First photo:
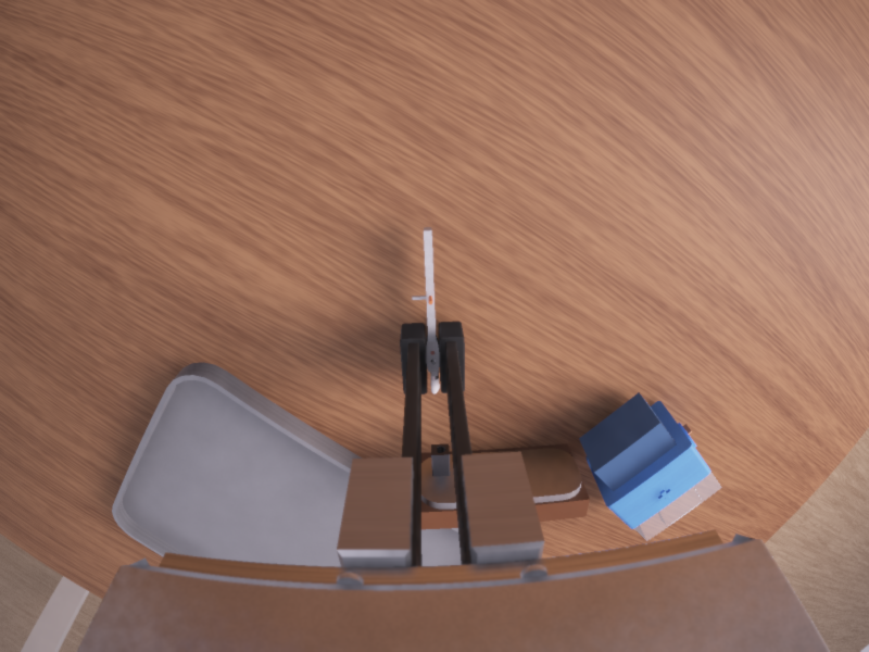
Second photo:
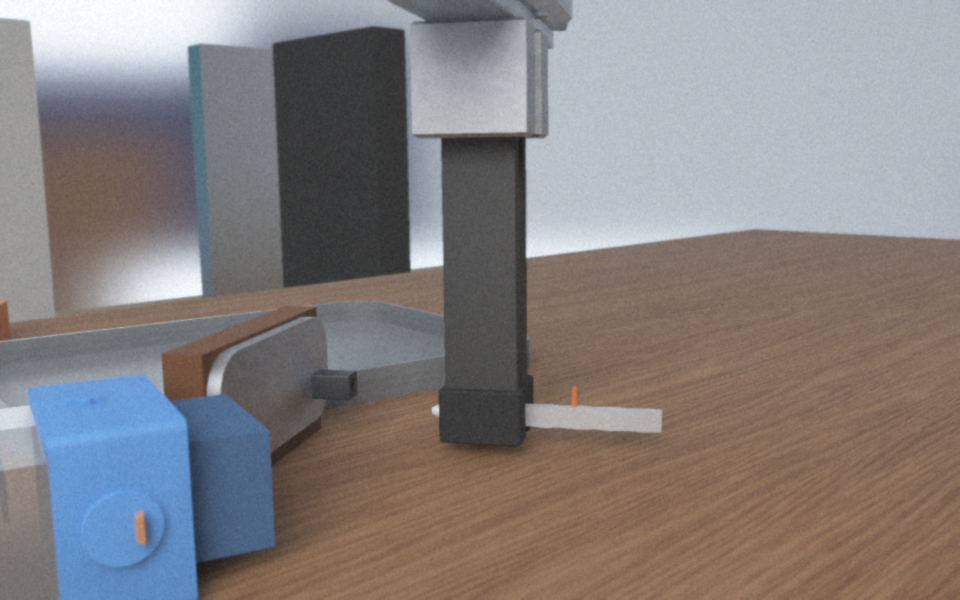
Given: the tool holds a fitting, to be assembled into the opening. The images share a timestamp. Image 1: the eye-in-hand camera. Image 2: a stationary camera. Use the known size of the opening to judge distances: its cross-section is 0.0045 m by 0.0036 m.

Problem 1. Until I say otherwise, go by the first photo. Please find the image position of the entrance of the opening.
(440, 449)
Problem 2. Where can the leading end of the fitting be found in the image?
(434, 392)
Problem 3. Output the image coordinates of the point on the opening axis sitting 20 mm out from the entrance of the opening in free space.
(438, 411)
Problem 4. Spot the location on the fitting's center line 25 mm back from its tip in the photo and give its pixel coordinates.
(432, 337)
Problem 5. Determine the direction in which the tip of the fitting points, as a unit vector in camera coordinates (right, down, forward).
[0.03, 0.91, 0.40]
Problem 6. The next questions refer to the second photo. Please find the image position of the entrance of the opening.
(353, 385)
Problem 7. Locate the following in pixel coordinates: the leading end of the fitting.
(432, 410)
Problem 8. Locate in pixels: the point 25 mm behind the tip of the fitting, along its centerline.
(514, 414)
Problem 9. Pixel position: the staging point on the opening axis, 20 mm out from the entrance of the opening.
(416, 387)
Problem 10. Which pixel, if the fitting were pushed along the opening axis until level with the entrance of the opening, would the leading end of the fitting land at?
(355, 407)
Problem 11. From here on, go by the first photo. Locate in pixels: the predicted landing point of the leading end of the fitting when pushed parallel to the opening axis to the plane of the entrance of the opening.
(436, 439)
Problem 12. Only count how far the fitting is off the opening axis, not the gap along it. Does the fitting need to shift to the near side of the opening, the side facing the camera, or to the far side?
near
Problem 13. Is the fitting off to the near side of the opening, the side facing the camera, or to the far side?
far
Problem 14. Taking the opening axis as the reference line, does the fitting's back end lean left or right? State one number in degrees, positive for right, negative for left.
0.0
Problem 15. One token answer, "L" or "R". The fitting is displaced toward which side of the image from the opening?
L
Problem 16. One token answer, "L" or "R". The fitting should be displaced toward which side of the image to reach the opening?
R
